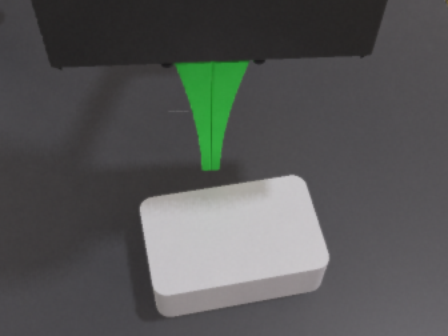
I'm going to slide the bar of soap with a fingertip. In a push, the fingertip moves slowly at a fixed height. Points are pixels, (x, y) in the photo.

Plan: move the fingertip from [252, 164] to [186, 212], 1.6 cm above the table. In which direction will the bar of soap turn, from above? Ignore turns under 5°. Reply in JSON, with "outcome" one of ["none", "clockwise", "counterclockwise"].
{"outcome": "counterclockwise"}
